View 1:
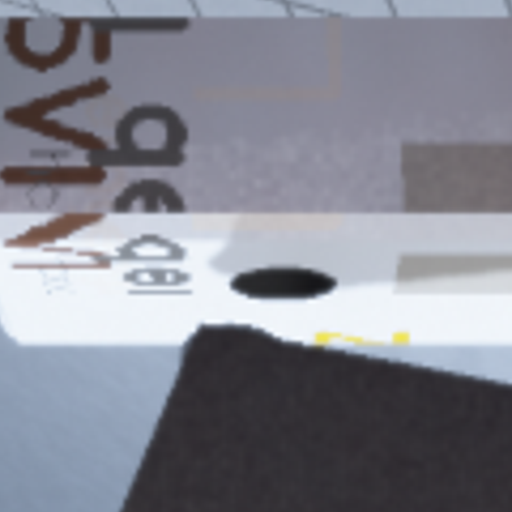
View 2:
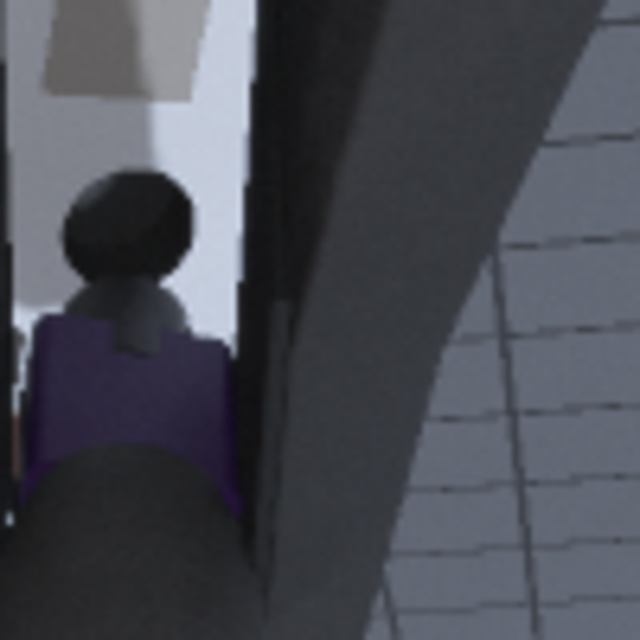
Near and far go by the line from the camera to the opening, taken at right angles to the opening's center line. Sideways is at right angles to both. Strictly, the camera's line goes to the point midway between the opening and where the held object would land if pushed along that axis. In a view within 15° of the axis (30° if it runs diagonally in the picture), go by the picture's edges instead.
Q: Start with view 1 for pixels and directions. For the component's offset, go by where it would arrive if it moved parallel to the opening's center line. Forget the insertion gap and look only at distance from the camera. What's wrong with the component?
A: Too close to the camera.
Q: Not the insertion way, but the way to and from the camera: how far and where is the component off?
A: 0.8 mm too close to the camera
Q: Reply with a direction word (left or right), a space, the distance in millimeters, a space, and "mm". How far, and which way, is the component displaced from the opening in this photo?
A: left 3.5 mm
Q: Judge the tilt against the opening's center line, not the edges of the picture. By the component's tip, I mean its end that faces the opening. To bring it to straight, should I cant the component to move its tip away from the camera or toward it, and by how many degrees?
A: Tip toward the camera, 13°
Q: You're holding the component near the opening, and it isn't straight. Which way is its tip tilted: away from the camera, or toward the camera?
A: away
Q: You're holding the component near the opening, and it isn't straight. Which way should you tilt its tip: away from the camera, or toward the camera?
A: toward
